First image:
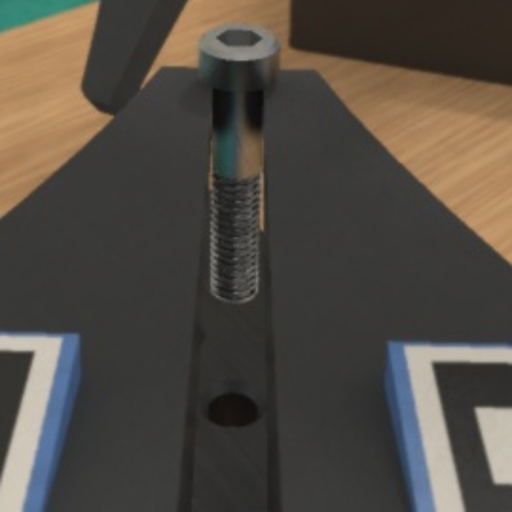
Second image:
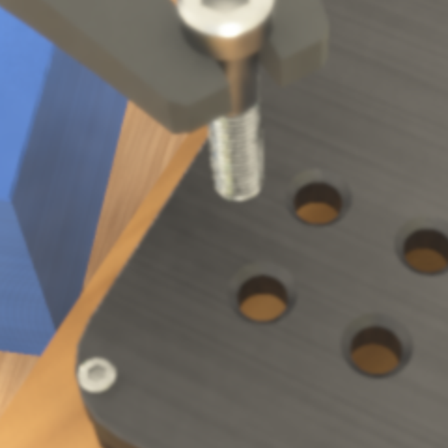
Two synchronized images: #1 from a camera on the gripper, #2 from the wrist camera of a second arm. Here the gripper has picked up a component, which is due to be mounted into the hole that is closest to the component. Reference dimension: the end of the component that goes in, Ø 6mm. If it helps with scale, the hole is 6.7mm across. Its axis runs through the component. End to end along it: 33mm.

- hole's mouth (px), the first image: (232, 402)
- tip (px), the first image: (234, 289)
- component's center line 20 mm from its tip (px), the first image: (237, 144)
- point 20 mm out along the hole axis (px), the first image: (234, 272)
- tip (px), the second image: (238, 180)
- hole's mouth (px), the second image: (262, 292)
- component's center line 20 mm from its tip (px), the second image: (231, 77)
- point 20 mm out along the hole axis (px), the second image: (260, 213)
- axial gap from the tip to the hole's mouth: 20.9 mm
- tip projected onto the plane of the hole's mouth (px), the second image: (243, 265)
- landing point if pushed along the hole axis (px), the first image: (232, 428)
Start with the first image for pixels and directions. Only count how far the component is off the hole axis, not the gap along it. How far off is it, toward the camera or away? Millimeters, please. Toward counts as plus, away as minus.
+4.8 mm
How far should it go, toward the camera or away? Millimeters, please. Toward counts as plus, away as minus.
-4.8 mm
